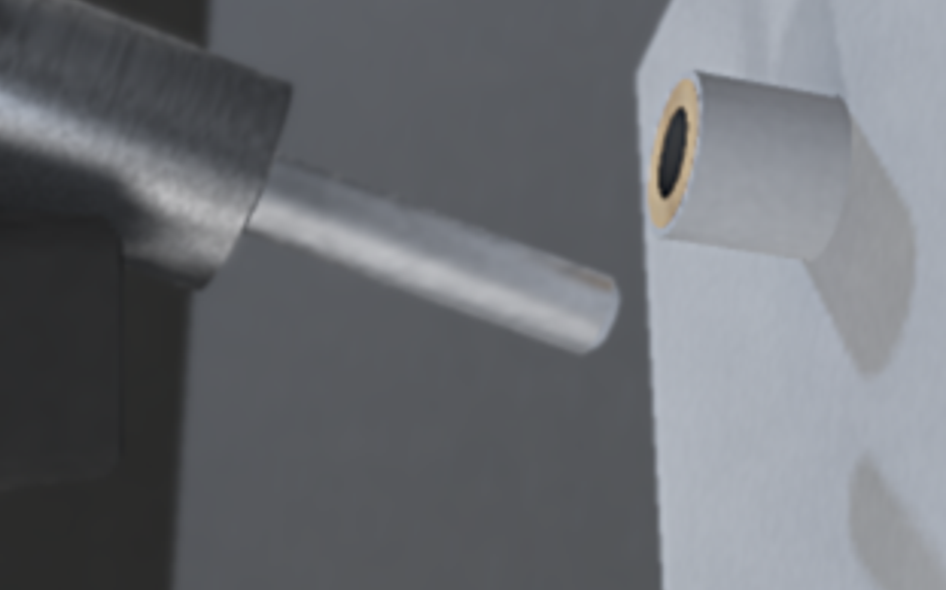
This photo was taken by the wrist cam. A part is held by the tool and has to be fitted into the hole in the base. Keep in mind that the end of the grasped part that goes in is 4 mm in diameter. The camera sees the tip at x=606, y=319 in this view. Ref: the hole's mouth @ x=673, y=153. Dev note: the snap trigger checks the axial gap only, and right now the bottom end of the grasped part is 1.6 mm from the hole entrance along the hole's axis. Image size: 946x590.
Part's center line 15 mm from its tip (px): x=307, y=209
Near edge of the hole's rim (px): x=686, y=153
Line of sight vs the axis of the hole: 75°
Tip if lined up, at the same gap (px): x=641, y=147
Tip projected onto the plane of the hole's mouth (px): x=638, y=324
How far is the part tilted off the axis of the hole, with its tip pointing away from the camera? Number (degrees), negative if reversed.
0
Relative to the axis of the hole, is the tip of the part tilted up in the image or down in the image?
Down
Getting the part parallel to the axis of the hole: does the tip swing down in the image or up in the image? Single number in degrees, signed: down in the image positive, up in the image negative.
-12
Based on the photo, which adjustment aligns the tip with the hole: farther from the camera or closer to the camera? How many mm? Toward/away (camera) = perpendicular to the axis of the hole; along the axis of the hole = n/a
0.7 mm closer
